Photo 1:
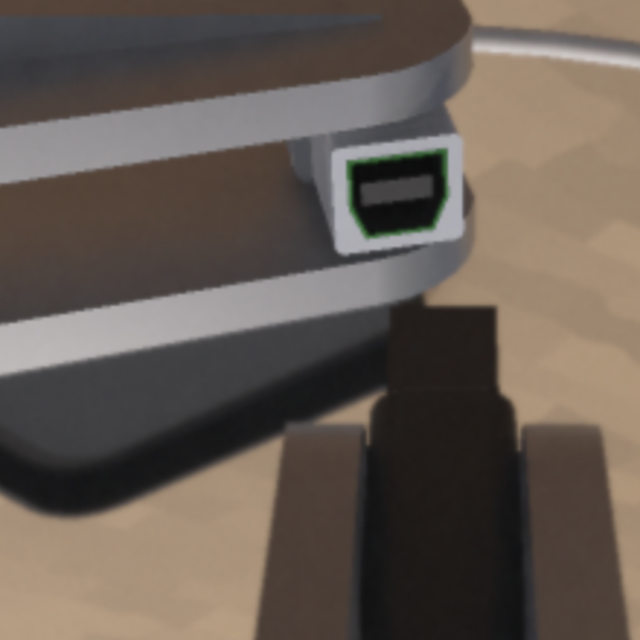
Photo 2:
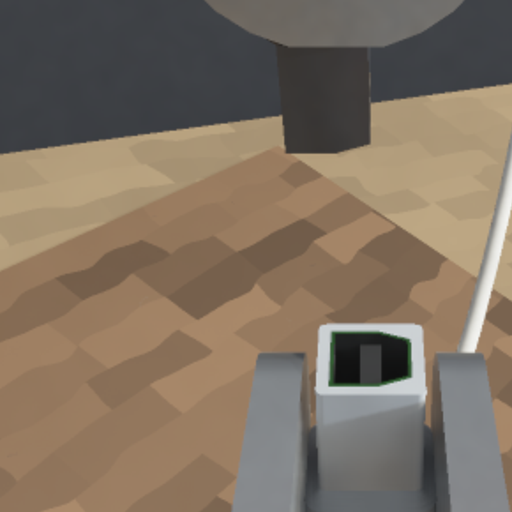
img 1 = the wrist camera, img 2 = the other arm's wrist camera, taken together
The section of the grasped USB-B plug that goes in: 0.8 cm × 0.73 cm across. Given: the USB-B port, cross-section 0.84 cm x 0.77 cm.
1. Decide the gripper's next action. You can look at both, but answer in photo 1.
Tilt the grasped USB-B plug's tail end 12 degrees right and 4 degrees away from the camera, pivoting on its tip. Shift the grasped USB-B plug 0.9 mm right and 4.1 mm away from the camera. Then push it straight in.
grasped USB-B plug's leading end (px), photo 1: [443, 343]
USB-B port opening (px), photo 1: [398, 195]
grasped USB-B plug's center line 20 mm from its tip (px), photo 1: [443, 514]
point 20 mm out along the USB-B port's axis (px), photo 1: [447, 322]
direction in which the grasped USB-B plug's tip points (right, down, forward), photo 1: [-0.01, -0.54, 0.84]
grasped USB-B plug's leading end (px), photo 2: [329, 125]
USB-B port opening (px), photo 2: [370, 358]
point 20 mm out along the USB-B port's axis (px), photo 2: [370, 189]
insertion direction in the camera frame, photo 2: [0.00, 0.83, 0.55]
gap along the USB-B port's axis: 27.6 mm
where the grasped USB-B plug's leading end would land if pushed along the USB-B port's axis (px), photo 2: [334, 370]
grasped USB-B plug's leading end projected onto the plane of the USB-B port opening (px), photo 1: [375, 162]
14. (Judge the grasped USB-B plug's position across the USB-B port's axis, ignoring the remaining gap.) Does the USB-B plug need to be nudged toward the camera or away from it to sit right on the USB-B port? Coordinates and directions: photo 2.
Away from it
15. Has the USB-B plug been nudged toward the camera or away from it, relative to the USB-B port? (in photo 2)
Toward it
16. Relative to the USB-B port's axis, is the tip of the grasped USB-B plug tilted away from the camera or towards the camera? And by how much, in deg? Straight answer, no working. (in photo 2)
13 degrees away
